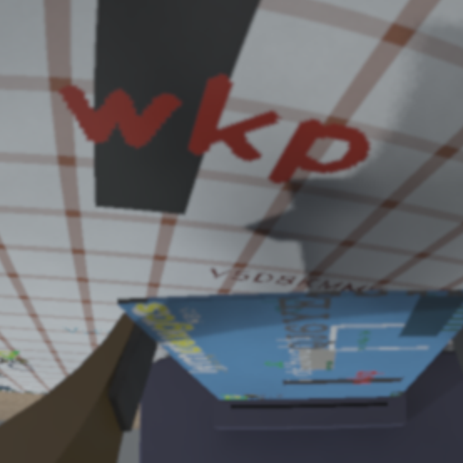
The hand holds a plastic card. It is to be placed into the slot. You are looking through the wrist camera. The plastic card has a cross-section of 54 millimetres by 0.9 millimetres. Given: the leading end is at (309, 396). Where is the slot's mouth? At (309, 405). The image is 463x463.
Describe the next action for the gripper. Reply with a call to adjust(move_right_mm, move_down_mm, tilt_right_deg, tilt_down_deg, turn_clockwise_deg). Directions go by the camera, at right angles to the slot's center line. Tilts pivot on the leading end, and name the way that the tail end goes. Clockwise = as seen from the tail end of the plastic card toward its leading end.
adjust(0.0, -0.1, 1, 2, 0)
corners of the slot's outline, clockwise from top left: (233, 404), (385, 401), (385, 406), (233, 408)
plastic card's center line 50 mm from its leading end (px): (306, 356)
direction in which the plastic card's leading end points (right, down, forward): [0.04, 0.26, 0.97]
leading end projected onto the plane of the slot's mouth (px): (309, 406)
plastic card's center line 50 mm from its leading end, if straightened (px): (308, 364)
